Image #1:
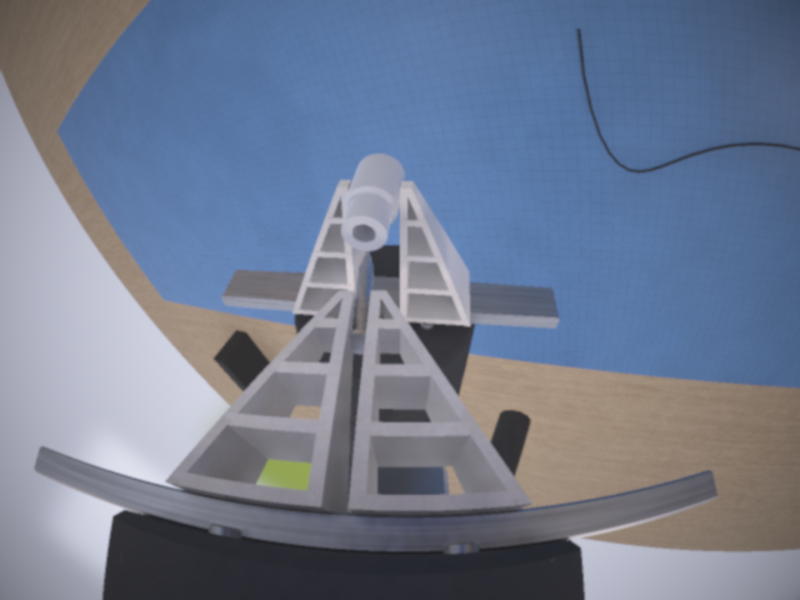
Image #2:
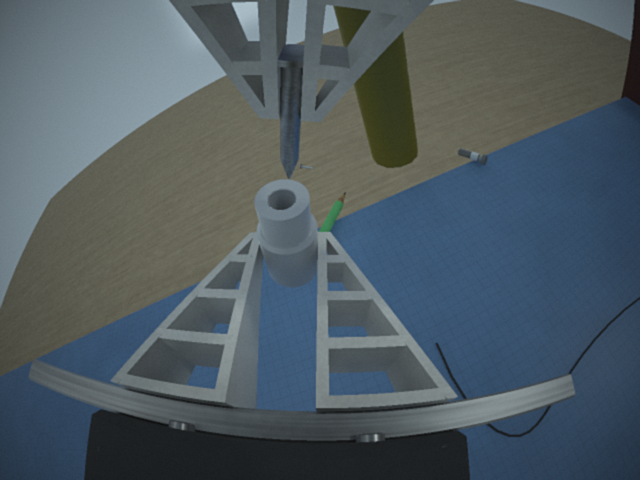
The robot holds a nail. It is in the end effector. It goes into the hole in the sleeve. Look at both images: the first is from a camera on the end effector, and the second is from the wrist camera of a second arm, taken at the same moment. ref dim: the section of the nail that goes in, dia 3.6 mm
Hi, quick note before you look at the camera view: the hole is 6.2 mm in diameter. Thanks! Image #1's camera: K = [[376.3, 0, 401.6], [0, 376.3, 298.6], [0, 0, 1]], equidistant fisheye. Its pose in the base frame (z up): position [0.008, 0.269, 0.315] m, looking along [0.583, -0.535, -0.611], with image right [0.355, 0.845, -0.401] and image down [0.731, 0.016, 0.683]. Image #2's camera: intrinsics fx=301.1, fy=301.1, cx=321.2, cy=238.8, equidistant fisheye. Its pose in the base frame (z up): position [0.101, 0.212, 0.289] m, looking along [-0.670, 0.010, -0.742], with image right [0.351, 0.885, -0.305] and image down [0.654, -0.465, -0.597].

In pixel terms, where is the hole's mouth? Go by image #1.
[363, 234]
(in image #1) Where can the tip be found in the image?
[368, 252]
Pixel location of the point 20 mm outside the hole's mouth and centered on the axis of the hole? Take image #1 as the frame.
[348, 293]
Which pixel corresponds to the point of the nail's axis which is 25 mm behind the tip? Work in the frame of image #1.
[360, 337]
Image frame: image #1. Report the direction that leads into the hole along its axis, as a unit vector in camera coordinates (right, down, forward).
[0.11, -0.78, 0.61]
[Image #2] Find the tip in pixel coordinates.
[288, 178]
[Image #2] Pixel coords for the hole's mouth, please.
[281, 198]
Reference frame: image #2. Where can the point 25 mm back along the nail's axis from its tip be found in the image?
[292, 61]
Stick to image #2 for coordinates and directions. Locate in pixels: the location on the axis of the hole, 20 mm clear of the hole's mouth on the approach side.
[269, 121]
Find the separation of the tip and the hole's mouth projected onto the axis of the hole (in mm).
6.3 mm
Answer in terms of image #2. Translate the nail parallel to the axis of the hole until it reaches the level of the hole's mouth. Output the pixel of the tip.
[291, 199]
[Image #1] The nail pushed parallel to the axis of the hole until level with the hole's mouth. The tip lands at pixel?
[372, 235]
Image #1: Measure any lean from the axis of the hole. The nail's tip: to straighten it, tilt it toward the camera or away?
Toward, by 2°.
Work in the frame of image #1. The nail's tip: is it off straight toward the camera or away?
Away, by 2°.
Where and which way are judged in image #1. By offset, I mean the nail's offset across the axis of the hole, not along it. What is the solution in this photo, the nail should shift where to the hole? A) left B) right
A
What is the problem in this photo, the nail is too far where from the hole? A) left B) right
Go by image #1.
B
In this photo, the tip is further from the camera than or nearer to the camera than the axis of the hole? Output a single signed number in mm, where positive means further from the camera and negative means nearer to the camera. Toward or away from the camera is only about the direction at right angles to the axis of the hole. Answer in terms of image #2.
-0.6
